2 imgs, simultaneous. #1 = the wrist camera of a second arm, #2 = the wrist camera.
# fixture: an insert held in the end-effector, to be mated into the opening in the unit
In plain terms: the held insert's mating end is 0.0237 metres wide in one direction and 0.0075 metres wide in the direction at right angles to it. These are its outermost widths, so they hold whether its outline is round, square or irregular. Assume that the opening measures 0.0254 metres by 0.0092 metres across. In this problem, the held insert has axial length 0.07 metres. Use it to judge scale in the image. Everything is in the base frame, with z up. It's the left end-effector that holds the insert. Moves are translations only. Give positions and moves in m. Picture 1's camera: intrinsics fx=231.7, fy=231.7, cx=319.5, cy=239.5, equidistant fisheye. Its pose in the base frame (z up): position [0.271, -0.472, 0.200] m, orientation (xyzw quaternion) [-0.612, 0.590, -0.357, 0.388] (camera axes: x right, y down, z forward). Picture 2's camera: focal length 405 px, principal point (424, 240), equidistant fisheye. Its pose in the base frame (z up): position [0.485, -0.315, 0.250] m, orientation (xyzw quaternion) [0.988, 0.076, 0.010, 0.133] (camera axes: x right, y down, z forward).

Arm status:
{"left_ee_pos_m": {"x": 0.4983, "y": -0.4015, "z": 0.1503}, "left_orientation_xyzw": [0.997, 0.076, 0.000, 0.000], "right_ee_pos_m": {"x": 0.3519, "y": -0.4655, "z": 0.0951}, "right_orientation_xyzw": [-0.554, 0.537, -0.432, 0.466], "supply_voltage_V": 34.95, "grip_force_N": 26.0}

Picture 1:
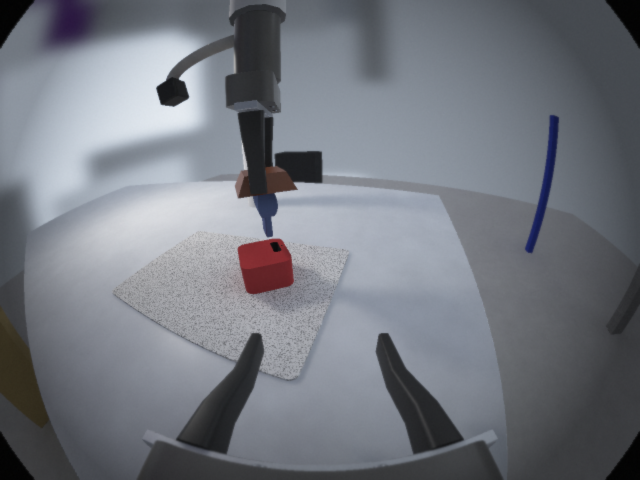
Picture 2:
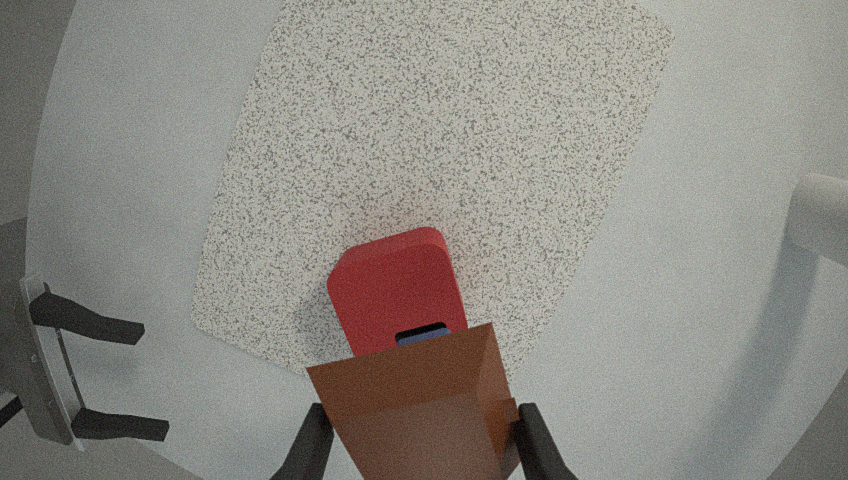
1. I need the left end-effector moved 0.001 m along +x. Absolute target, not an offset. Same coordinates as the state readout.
{"x": 0.4993, "y": -0.4015, "z": 0.1503}
